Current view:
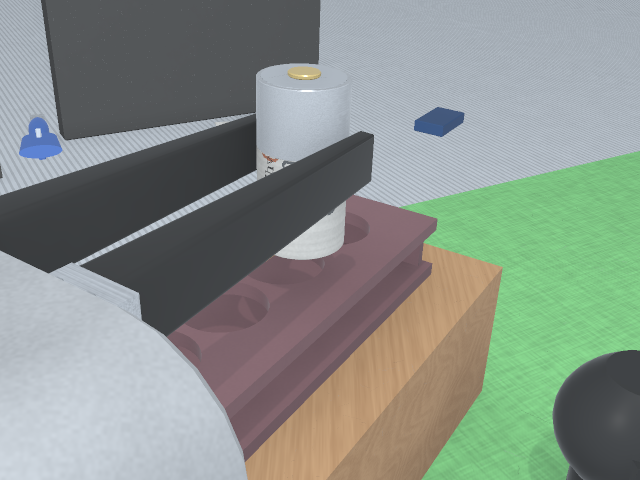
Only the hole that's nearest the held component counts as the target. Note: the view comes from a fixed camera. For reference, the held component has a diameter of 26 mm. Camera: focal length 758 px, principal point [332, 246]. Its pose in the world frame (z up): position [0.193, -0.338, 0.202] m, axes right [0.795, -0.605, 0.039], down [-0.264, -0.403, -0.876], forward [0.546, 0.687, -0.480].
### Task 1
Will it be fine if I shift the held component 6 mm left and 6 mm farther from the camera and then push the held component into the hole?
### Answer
Yes. It's already straight, so go ahead.
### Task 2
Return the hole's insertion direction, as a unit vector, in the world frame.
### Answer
[0.00, 0.00, -1.00]
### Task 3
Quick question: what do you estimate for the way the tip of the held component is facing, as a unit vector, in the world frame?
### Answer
[0.00, 0.00, -1.00]
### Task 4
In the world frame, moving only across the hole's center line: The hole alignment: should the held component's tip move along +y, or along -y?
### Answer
+y
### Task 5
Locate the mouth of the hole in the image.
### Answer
[282, 262]
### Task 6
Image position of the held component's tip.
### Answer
[300, 239]
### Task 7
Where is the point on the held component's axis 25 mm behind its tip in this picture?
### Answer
[302, 161]
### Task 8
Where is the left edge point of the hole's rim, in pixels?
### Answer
[240, 261]
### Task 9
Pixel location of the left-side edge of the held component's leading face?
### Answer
[257, 238]
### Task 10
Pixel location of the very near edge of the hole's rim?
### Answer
[281, 284]
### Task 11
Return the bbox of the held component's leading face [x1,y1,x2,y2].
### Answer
[257, 219, 343, 260]
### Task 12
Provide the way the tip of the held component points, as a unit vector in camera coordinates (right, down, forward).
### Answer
[-0.04, 0.88, 0.48]
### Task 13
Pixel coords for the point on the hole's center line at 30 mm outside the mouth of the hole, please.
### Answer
[283, 174]
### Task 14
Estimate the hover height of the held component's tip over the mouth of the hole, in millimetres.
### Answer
11
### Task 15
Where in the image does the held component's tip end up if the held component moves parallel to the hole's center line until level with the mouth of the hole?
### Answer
[300, 271]
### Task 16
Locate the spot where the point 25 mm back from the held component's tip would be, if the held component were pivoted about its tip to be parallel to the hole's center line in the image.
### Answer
[302, 161]
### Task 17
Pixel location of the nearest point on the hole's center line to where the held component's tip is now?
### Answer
[282, 230]
